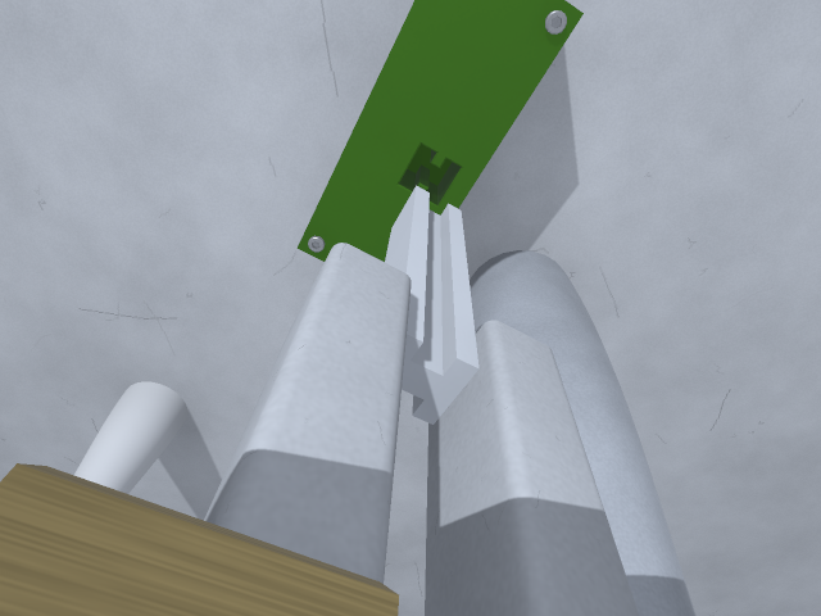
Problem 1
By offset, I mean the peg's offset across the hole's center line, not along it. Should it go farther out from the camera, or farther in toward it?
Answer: Farther out from the camera, 0.7 mm.
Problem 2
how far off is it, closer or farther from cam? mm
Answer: closer, 0.7 mm
